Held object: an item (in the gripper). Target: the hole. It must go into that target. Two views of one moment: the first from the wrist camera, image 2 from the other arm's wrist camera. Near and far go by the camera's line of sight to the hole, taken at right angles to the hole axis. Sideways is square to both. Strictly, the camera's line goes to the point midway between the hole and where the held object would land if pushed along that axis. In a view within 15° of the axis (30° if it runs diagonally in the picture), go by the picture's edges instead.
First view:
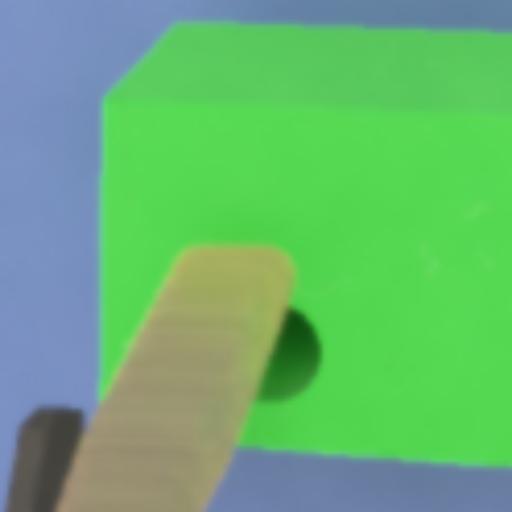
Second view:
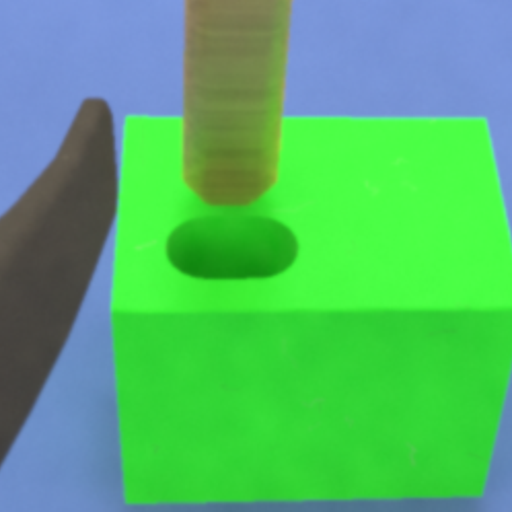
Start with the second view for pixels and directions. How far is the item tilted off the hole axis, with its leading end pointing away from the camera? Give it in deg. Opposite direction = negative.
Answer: 1
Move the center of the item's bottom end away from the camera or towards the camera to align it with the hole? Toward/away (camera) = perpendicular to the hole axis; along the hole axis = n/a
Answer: towards
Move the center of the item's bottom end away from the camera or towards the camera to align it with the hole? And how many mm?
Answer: 10 mm towards
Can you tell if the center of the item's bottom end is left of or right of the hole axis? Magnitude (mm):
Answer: 1 mm left
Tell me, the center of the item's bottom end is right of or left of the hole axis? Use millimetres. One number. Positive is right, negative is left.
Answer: -1
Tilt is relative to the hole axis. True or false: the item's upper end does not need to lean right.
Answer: true
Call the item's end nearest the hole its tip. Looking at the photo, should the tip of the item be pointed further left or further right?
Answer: It should be pointed further right.
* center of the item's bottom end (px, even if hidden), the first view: (238, 265)
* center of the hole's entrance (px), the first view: (239, 350)
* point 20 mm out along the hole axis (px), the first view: (208, 411)
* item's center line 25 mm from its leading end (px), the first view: (204, 341)
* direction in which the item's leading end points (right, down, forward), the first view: [0.24, -0.45, 0.86]
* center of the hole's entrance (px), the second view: (232, 246)
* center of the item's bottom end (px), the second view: (229, 195)
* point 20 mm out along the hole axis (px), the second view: (233, 136)
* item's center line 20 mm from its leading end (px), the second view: (234, 87)
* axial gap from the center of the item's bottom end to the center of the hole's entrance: 0 mm
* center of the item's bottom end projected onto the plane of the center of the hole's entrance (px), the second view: (229, 196)
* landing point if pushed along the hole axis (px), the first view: (239, 264)
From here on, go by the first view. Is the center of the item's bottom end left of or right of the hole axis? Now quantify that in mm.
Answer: 4 mm left
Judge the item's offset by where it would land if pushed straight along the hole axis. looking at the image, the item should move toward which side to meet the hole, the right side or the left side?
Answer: the right side
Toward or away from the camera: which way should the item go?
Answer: Away from the camera
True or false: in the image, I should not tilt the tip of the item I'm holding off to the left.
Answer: True
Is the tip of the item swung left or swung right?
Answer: It's swung left.
